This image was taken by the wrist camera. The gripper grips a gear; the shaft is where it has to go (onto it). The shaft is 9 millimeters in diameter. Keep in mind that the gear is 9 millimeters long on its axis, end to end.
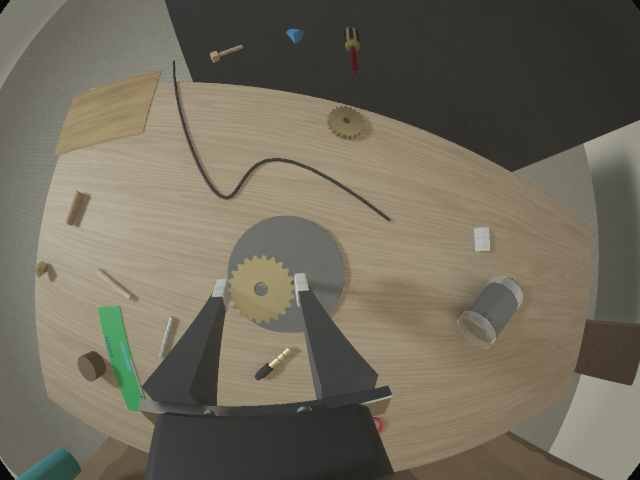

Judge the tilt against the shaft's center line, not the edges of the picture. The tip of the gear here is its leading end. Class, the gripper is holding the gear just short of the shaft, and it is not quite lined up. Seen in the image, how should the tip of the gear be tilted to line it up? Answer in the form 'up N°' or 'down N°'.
up 8°
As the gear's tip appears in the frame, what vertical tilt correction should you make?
Tip tilted up
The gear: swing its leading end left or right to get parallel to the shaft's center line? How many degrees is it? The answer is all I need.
Left, 2°
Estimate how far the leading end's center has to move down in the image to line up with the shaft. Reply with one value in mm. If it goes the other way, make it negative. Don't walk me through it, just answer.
-3.6
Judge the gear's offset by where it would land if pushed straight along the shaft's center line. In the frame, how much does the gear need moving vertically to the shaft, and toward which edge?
3.6 mm, toward the top edge
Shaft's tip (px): (263, 282)
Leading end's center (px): (262, 289)
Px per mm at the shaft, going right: 1.3
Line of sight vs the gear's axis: 6°
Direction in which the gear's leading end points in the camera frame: [-0.14, 0.24, 0.96]
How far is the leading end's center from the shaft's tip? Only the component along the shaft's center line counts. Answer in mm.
Hard to tell when looking along the axis: roughly 1 to 21 mm. A side view would help.
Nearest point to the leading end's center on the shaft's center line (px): (262, 284)
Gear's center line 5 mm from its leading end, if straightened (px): (261, 290)
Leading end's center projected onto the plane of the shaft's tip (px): (263, 287)
